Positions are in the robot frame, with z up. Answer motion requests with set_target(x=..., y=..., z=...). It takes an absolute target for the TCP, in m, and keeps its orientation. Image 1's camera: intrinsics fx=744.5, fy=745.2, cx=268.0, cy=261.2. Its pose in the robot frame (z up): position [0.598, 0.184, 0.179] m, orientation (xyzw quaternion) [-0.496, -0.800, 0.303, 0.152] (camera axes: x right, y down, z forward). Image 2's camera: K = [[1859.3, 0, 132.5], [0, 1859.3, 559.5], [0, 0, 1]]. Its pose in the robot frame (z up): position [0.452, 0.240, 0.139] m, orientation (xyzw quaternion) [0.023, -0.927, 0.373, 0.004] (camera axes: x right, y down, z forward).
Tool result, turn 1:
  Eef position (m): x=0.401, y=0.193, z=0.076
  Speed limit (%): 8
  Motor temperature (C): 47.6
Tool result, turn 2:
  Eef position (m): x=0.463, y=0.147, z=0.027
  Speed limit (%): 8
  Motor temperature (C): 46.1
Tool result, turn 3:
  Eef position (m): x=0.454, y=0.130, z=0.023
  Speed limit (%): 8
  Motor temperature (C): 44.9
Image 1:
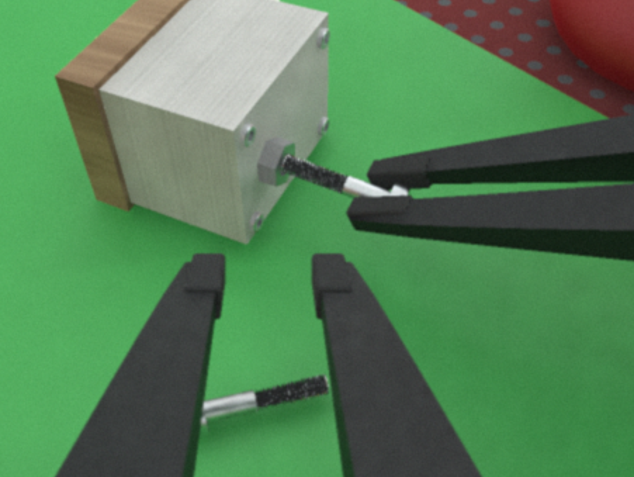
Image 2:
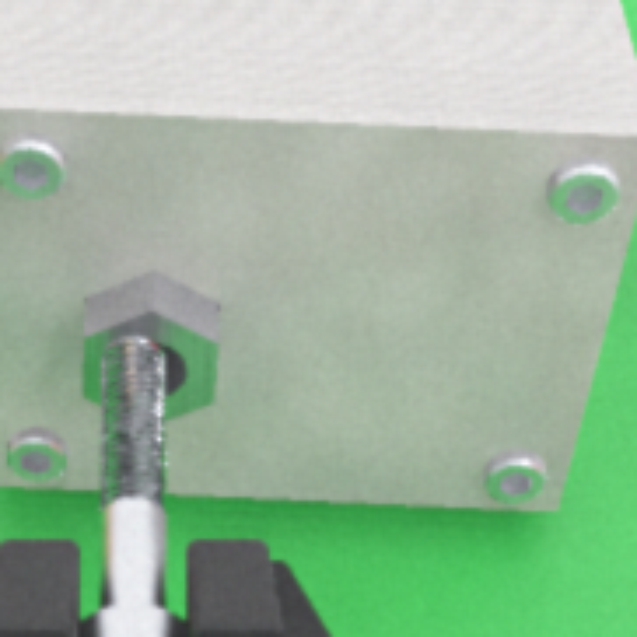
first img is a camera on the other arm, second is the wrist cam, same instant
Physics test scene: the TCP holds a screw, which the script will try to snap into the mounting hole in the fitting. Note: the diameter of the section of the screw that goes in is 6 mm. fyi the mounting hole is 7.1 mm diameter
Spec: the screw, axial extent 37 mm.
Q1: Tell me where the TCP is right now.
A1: x=0.454, y=0.130, z=0.023
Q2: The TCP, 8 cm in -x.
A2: set_target(x=0.374, y=0.130, z=0.023)
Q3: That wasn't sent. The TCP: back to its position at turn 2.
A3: set_target(x=0.463, y=0.147, z=0.027)
